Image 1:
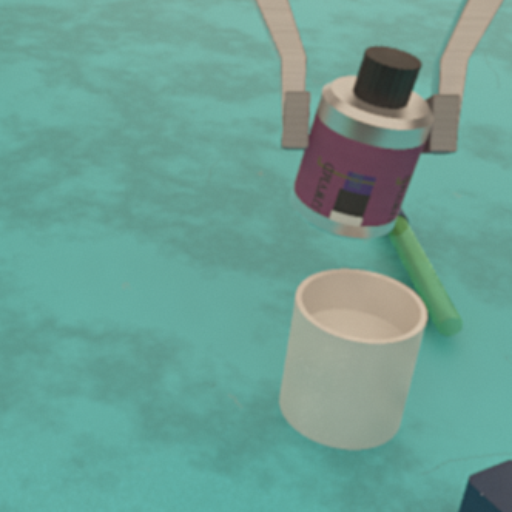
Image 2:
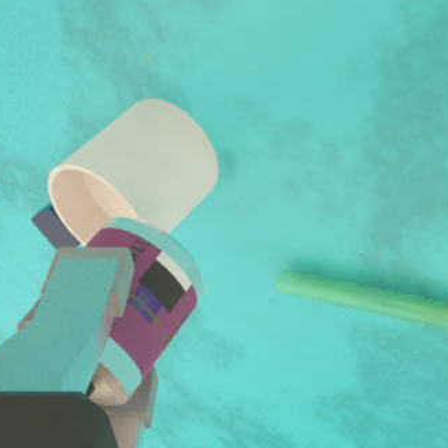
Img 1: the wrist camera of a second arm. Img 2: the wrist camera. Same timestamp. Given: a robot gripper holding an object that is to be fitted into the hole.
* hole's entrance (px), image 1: [360, 304]
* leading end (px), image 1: [340, 214]
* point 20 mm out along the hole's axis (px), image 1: [372, 243]
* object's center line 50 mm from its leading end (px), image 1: [392, 60]
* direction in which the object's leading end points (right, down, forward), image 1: [-0.14, 0.82, 0.55]
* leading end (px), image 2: [158, 256]
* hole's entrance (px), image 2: [97, 217]
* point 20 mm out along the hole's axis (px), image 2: [51, 259]
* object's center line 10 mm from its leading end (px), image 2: [136, 284]
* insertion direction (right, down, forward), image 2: [0.48, -0.68, 0.56]
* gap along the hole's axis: 0.0106 m
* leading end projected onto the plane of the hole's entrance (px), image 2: [180, 233]
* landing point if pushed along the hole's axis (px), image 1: [334, 244]

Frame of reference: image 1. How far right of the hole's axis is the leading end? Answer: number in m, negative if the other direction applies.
-0.0104

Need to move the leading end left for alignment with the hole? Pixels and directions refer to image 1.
no

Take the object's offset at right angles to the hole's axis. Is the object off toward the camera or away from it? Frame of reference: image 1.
away

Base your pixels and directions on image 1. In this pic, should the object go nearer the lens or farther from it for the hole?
Nearer

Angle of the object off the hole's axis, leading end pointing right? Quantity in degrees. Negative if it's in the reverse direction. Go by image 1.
-7
